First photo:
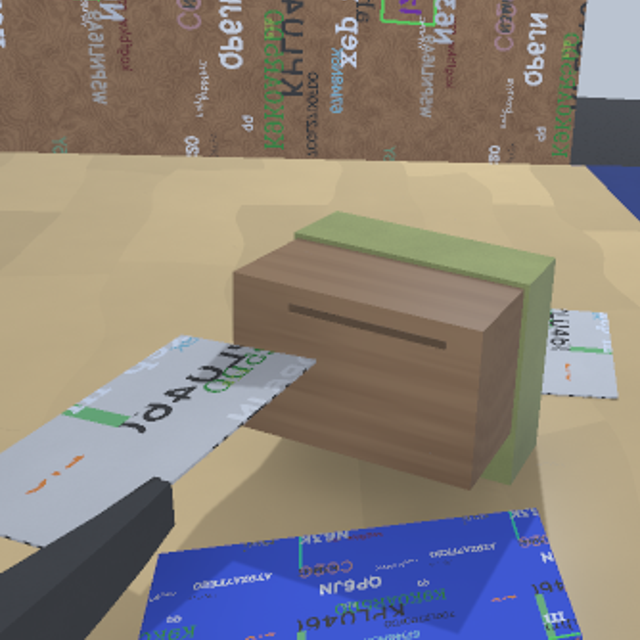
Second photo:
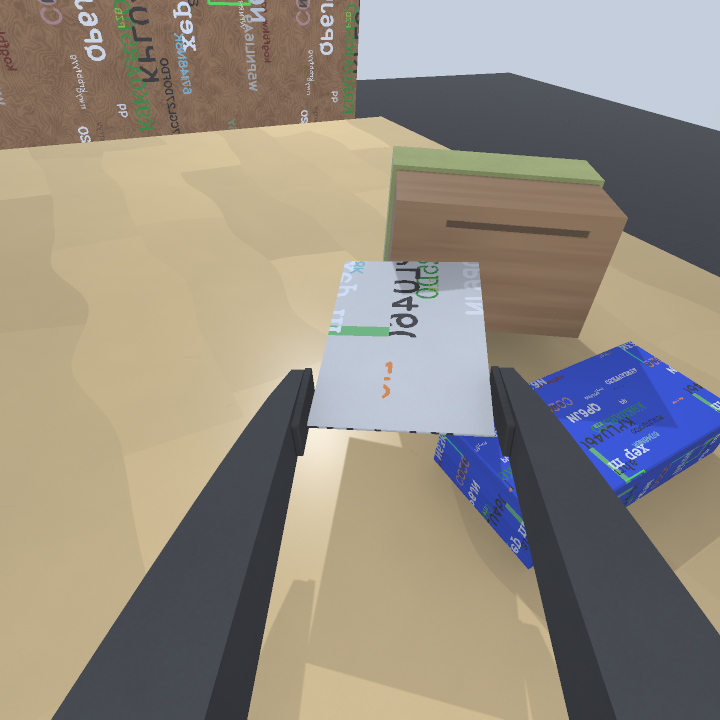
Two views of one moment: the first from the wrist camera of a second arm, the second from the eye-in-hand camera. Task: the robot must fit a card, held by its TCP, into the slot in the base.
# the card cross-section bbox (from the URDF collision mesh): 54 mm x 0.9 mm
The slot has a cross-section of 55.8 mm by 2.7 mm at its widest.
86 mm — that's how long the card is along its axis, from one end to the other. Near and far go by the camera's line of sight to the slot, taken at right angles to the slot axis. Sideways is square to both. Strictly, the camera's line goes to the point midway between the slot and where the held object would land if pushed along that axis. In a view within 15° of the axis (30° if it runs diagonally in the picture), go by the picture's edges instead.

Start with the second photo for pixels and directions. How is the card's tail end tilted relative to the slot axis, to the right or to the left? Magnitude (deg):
left, 5°
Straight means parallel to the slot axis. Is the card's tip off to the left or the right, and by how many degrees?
The right, 5°
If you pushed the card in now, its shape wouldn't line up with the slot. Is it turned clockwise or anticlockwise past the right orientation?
It's turned anticlockwise past it.
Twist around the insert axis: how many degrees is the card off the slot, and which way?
6°, counterclockwise
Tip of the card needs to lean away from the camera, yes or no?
Yes
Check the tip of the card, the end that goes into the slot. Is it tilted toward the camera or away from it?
Toward the camera
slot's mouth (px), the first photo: (364, 326)
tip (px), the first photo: (247, 347)
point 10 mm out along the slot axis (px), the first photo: (347, 340)
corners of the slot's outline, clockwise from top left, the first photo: (287, 304), (445, 342), (444, 350), (287, 311)
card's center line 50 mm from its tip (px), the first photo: (121, 441)
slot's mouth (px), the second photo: (517, 229)
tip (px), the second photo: (410, 262)
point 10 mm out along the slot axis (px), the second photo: (522, 240)
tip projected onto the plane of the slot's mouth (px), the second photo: (410, 258)
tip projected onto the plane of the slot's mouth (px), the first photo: (254, 343)
